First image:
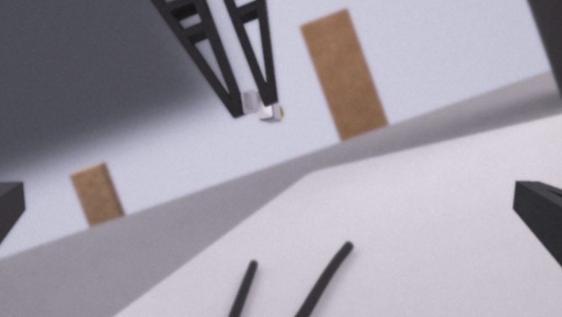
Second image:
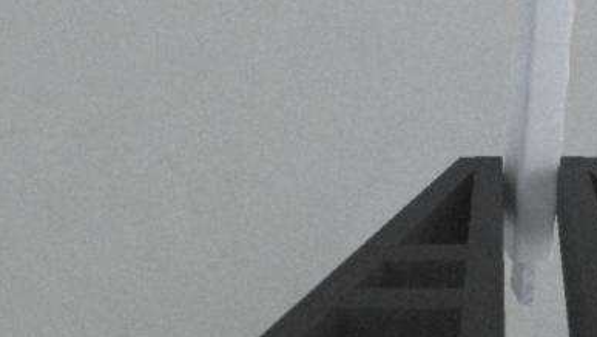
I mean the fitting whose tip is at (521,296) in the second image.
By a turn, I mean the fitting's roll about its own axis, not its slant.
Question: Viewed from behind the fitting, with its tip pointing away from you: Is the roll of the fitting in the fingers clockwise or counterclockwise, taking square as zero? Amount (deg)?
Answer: counterclockwise, 13 deg
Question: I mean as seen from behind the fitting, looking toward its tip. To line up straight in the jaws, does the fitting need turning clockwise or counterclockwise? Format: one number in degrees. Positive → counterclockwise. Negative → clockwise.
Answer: -13
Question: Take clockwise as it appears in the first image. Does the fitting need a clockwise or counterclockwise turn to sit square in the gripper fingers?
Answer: counterclockwise
